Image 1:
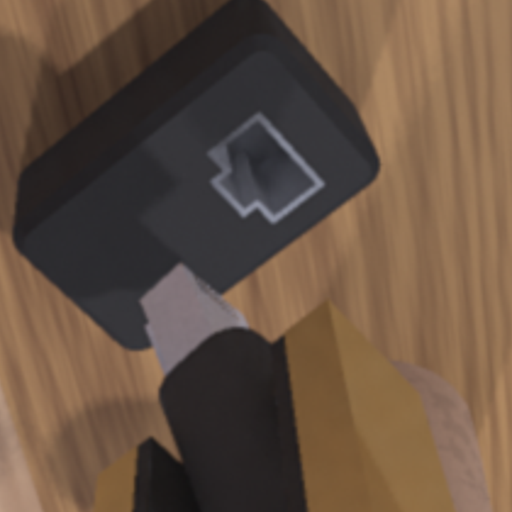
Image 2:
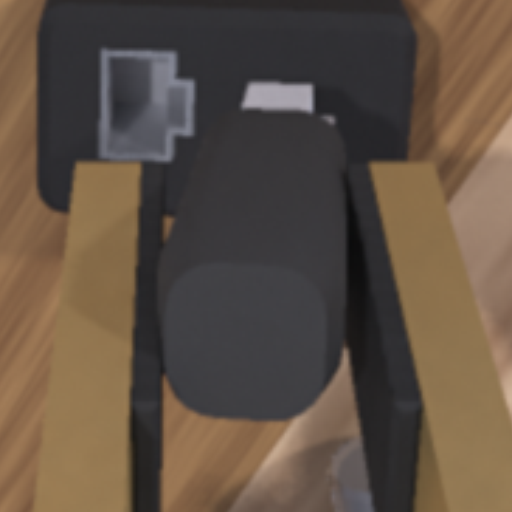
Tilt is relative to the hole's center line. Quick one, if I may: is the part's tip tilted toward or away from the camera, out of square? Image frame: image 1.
Toward
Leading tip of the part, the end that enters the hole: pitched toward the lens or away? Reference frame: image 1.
Toward the lens
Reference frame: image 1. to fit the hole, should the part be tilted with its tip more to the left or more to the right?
right
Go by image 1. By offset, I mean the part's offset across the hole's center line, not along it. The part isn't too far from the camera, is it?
Yes, it is.
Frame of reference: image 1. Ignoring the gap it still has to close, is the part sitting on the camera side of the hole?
No
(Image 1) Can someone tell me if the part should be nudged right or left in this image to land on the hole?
It should be nudged right.
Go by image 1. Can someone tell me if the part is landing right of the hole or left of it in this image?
It's landing left of it.
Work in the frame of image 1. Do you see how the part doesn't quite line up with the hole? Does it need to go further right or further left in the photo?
It needs to go further right.
